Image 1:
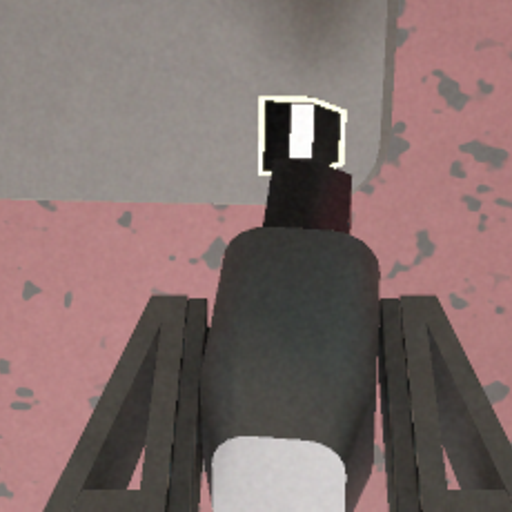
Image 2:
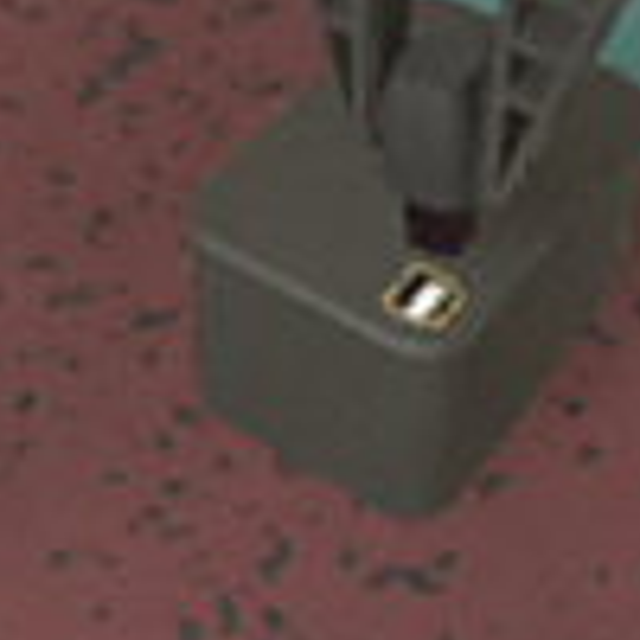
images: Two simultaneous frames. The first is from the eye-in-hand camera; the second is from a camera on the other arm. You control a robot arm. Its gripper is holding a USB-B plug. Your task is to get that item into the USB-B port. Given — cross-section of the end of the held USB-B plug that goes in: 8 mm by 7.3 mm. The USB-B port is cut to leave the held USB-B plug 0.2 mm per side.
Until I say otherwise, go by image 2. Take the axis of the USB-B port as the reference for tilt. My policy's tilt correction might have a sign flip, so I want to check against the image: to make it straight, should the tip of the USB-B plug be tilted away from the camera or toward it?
The tip should be tilted away from the camera.

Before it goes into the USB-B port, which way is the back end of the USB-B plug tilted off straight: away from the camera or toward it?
The back end is tilted 2.1° away from the camera.

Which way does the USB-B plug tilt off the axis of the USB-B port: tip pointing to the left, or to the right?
Right

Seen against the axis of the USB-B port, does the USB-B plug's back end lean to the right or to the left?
Left

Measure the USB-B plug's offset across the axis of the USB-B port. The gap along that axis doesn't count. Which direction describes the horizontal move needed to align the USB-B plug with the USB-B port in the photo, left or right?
Left

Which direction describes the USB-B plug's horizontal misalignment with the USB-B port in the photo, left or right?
Right

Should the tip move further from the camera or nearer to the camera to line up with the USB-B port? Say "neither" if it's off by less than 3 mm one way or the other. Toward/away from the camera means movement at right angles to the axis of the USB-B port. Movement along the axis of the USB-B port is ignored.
neither
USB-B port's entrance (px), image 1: (301, 136)
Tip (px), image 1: (312, 195)
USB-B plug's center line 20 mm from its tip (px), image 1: (292, 370)
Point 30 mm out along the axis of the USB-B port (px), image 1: (304, 378)
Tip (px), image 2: (444, 236)
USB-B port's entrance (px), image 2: (425, 297)
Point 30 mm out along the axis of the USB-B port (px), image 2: (439, 143)
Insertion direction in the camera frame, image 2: [-0.04, 0.69, 0.72]
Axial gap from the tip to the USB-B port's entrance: 11 mm
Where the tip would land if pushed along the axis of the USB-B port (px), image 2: (439, 290)
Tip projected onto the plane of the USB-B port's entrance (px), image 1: (311, 119)
